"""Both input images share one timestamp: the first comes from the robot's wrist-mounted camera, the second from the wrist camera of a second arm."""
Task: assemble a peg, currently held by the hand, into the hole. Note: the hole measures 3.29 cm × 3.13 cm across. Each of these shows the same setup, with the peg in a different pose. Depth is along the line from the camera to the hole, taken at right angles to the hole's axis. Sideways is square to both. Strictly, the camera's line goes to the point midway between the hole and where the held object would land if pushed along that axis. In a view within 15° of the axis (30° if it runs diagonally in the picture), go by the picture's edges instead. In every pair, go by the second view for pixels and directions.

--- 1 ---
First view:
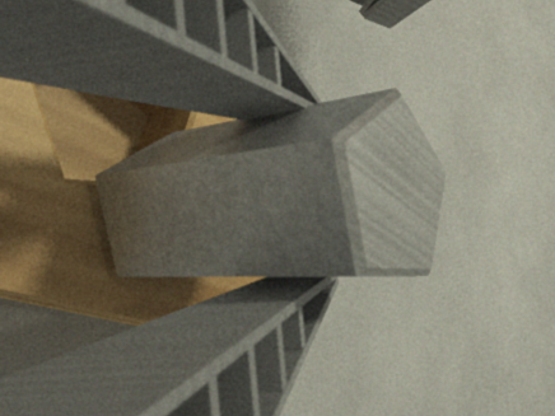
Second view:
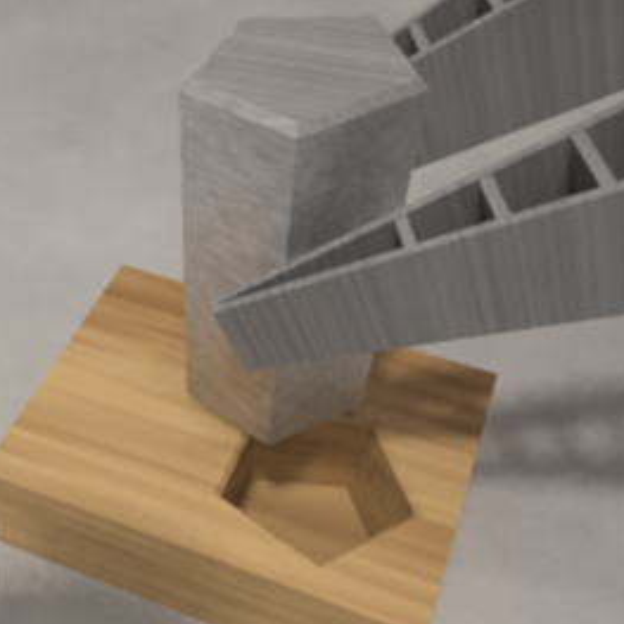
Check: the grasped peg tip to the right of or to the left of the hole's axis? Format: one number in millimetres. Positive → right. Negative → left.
-11.7

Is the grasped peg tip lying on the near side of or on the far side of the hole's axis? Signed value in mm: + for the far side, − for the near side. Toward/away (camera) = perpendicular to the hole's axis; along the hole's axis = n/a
+17.8

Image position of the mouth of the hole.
(317, 476)

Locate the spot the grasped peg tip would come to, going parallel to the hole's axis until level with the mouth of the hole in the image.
(272, 389)

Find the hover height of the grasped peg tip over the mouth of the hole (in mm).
1.7 mm

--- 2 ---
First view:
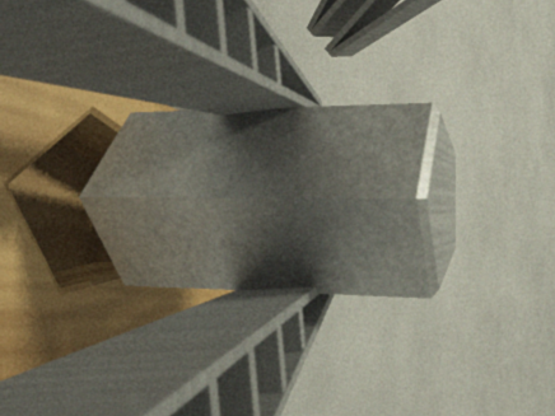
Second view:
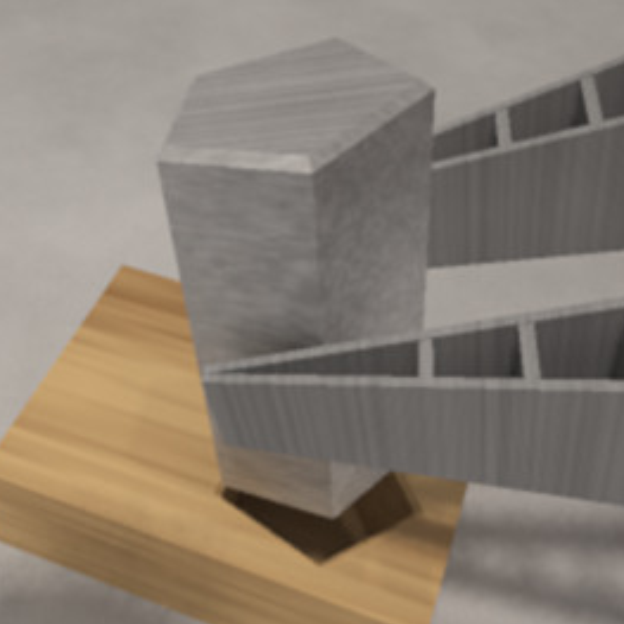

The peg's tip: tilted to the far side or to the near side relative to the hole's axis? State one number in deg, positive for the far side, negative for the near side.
-1

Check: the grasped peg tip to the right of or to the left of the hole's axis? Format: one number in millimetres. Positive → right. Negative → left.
-2.1

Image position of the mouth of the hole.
(317, 476)

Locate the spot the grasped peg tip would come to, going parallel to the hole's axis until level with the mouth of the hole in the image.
(304, 476)

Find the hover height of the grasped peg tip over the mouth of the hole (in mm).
7.2 mm

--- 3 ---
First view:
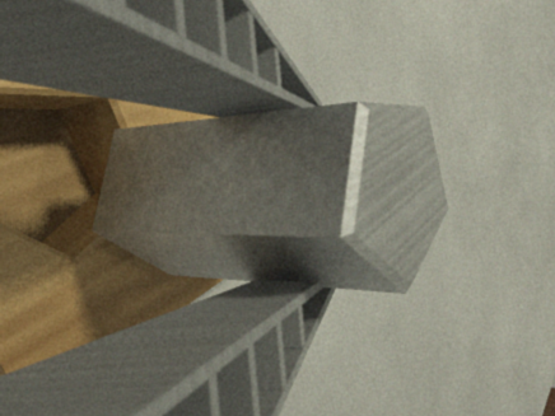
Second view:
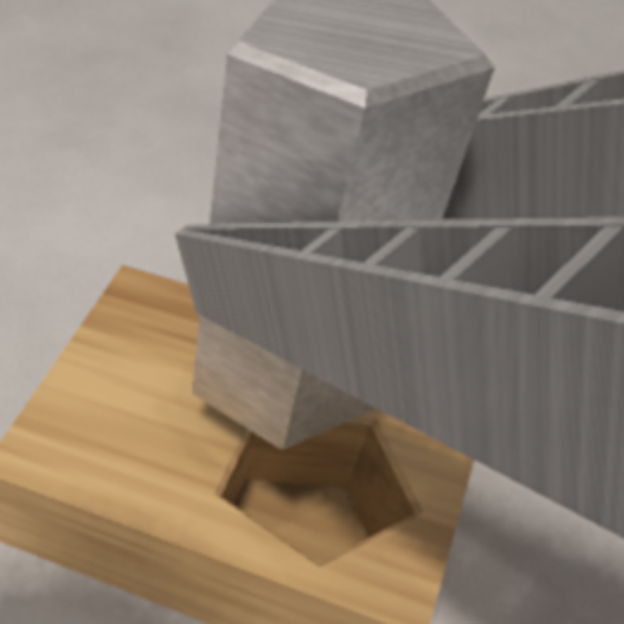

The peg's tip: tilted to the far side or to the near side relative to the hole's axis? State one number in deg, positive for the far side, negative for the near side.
-3

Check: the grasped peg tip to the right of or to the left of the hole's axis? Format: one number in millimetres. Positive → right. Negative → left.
-10.1

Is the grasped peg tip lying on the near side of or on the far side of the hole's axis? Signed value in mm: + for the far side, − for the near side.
+12.0

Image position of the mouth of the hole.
(317, 476)

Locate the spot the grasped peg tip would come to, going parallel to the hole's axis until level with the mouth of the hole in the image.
(275, 413)

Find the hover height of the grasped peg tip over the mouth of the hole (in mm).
7.2 mm

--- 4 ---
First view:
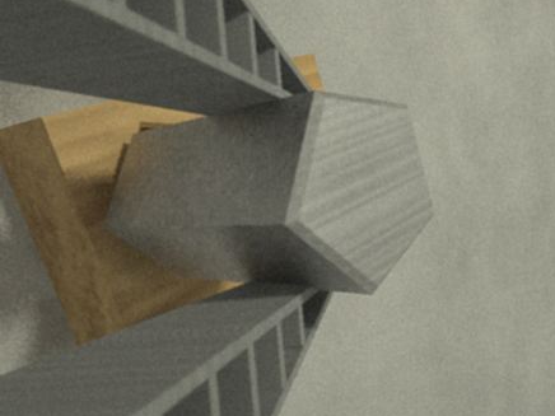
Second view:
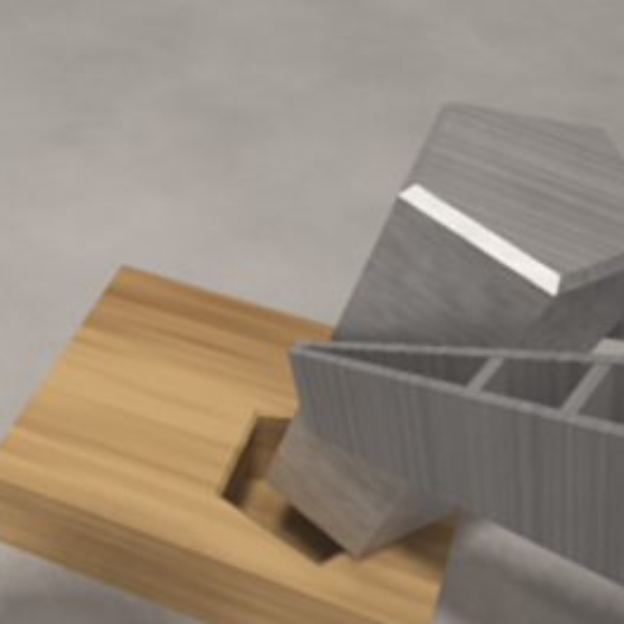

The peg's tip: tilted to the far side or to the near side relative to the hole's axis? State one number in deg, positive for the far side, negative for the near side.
+1

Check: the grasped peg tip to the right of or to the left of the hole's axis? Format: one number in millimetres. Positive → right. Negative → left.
+5.7

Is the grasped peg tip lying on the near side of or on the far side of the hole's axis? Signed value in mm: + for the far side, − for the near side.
-0.1

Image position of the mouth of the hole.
(317, 476)

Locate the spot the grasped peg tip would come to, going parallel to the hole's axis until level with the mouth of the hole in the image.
(349, 487)

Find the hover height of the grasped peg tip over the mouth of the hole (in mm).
3.1 mm
